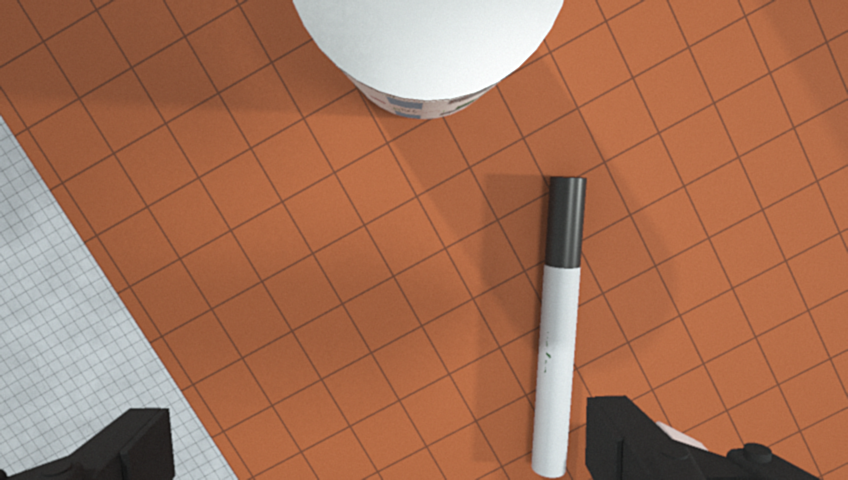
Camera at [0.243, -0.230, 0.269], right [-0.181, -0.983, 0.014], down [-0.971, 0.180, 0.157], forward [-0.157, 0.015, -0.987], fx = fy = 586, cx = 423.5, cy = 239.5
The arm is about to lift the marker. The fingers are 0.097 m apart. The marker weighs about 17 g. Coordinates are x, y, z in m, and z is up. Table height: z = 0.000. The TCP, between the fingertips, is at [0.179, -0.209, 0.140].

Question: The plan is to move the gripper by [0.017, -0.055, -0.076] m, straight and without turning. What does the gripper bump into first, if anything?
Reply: Nothing
